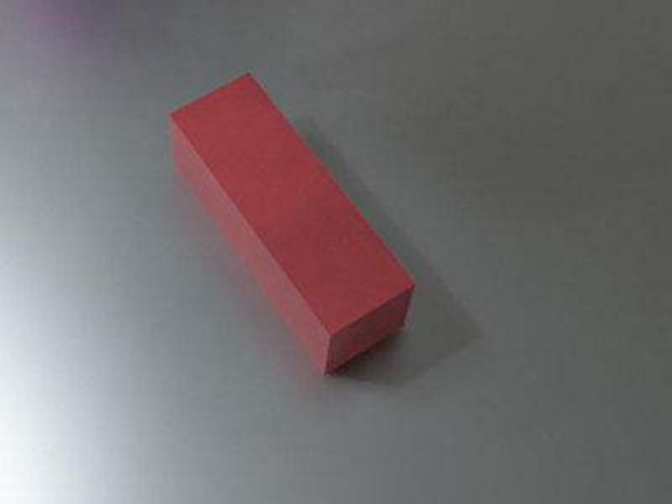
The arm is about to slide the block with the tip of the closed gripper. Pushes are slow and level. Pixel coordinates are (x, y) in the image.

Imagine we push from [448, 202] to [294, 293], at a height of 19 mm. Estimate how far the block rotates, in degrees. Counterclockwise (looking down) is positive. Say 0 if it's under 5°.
-31
